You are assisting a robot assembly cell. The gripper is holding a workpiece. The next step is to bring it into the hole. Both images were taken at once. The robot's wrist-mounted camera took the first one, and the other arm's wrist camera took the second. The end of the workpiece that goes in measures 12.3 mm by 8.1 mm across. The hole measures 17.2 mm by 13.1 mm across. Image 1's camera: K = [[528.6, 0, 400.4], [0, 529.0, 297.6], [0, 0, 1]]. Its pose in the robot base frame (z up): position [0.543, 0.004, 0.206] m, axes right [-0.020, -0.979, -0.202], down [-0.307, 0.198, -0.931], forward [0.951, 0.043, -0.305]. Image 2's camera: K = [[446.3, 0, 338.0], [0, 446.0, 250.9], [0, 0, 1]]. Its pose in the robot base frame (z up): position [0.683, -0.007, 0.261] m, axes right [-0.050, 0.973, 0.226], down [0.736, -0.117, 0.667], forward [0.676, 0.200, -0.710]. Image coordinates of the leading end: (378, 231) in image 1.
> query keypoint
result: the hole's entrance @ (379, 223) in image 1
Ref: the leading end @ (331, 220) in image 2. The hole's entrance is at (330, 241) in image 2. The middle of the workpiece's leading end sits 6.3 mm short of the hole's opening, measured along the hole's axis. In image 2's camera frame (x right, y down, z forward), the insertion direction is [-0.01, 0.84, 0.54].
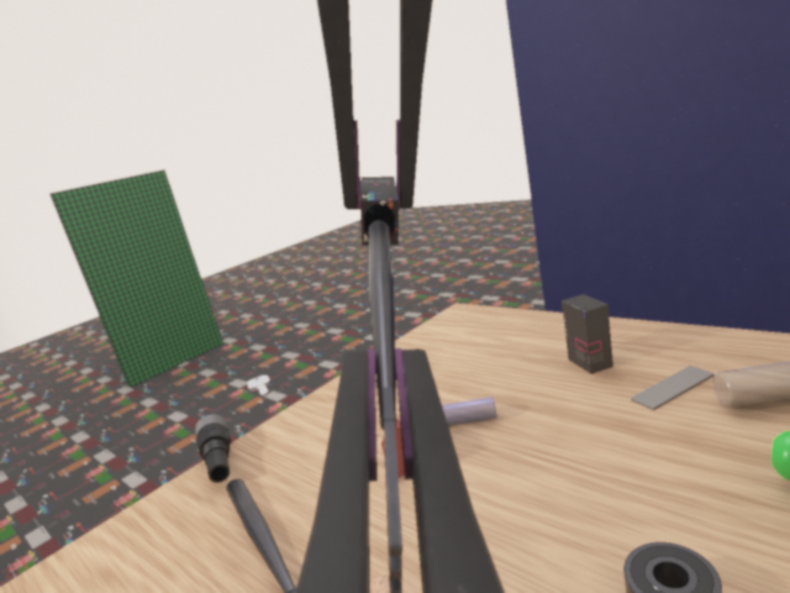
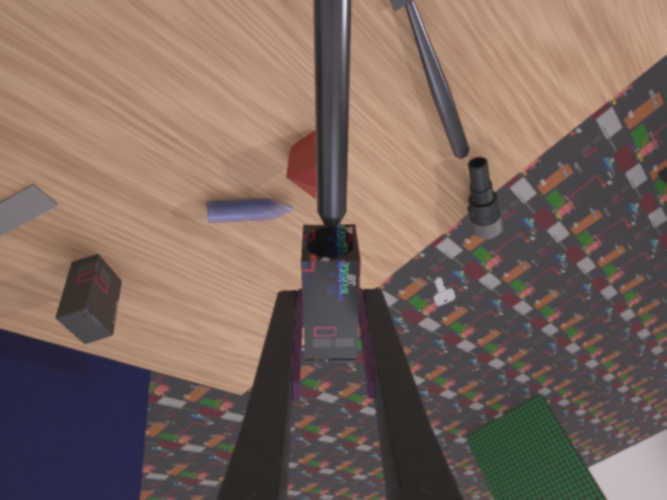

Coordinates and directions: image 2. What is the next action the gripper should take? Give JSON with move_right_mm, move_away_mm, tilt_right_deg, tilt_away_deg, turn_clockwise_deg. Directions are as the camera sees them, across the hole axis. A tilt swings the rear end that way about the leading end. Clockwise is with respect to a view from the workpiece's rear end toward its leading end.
{"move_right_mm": -0.4, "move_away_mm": -1.1, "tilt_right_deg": 0, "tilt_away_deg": 0, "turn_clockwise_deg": 0}
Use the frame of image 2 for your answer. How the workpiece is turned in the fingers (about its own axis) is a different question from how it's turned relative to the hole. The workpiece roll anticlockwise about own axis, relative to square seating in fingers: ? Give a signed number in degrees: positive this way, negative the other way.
0
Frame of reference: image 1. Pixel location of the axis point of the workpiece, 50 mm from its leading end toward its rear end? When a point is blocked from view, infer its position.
(381, 285)
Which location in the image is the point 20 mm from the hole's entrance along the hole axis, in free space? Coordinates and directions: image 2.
(330, 175)
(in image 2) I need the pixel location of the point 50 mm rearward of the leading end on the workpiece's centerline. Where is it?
(332, 17)
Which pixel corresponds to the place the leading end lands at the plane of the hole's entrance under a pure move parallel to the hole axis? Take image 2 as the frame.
(331, 239)
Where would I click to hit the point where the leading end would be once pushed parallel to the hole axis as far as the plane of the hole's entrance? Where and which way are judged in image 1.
(378, 226)
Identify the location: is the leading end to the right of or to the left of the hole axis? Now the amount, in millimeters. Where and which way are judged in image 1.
0 mm
